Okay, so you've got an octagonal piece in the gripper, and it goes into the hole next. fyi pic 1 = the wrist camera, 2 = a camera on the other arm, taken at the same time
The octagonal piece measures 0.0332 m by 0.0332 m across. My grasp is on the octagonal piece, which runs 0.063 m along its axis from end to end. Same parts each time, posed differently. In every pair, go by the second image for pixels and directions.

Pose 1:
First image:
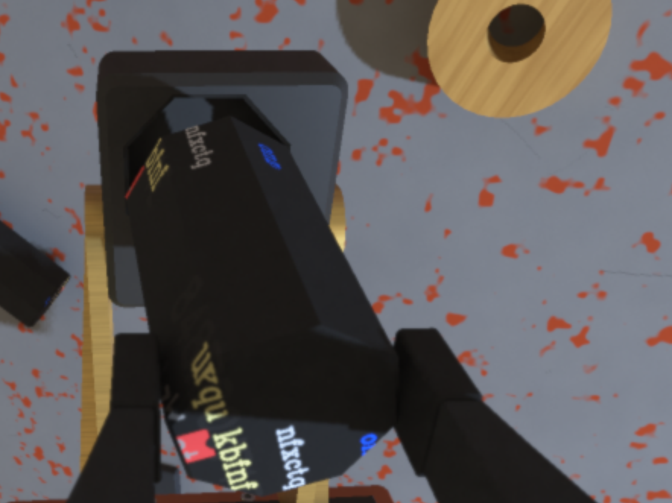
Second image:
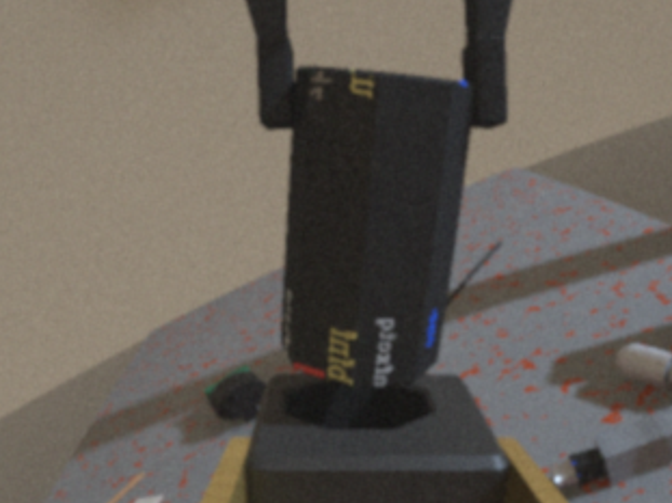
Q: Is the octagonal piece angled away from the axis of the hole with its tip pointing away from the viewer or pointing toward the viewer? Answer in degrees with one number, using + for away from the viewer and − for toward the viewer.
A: +8

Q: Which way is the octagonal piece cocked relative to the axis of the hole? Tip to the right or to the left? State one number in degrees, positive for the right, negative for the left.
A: -5

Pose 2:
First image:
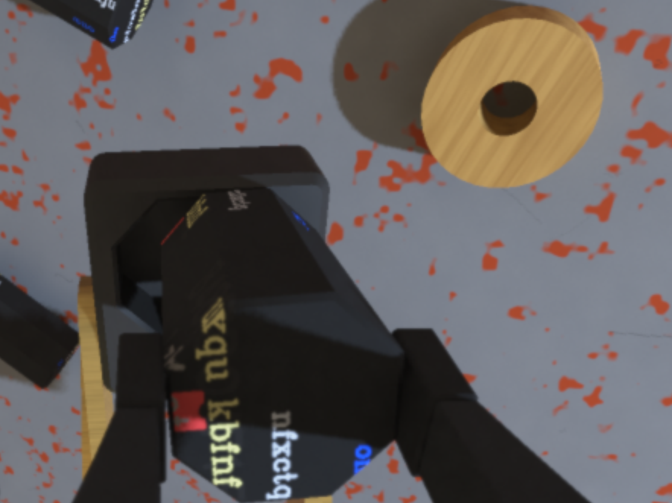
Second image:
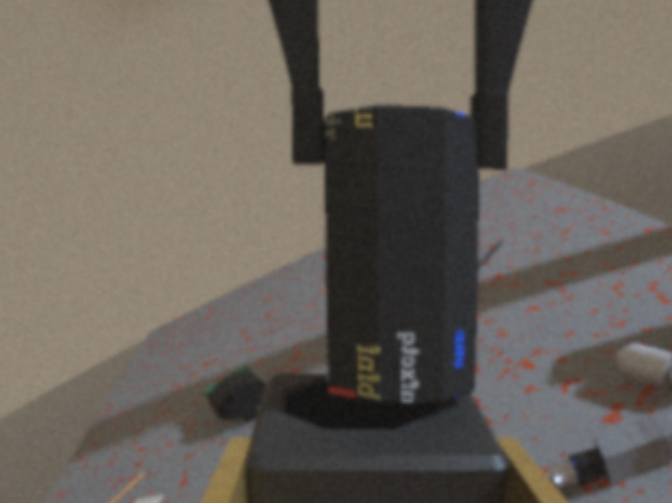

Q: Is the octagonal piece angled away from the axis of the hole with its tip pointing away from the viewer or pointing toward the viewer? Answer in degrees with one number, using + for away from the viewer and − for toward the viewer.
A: -7

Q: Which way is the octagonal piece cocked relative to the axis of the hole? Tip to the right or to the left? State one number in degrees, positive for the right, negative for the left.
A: +1
